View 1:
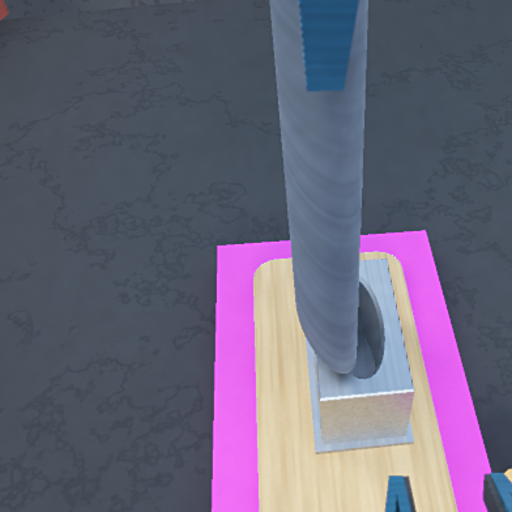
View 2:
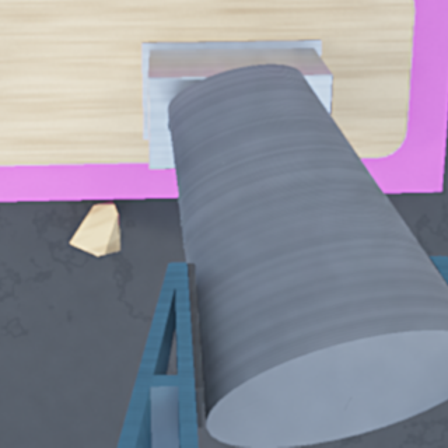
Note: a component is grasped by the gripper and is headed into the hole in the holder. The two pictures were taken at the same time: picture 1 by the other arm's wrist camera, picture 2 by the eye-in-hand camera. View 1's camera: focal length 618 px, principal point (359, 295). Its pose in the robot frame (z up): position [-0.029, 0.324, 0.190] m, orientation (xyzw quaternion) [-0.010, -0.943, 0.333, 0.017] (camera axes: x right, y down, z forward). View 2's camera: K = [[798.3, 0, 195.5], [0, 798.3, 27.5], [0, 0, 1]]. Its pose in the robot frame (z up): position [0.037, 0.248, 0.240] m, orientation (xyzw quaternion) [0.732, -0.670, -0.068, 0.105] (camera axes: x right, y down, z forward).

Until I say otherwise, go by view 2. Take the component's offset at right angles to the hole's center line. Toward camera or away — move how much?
9.0 mm away from the camera.
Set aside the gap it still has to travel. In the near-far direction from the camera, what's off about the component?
It's too near the camera.
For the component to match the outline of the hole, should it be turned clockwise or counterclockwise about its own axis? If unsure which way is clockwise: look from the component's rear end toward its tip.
clockwise
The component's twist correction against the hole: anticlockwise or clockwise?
The twist correction is clockwise.
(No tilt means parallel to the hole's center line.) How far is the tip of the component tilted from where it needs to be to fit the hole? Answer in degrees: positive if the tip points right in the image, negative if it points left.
-2°
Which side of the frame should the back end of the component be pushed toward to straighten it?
Left
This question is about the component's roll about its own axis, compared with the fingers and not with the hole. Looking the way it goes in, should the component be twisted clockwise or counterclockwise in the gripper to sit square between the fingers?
It should be twisted clockwise in the gripper.
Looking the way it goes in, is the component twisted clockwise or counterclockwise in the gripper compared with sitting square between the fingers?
It's twisted counterclockwise in the gripper.
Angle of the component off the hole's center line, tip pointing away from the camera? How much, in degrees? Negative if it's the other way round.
-1
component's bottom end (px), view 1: (324, 323)
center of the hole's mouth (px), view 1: (356, 322)
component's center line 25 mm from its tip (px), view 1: (322, 259)
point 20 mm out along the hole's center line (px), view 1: (358, 275)
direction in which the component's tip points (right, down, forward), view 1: [-0.02, 0.66, 0.75]
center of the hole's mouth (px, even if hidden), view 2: (240, 123)
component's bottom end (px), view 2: (235, 93)
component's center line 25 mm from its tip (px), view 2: (249, 131)
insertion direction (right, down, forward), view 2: [-0.04, -0.24, 0.97]
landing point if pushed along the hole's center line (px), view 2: (234, 89)
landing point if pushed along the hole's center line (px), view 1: (325, 329)
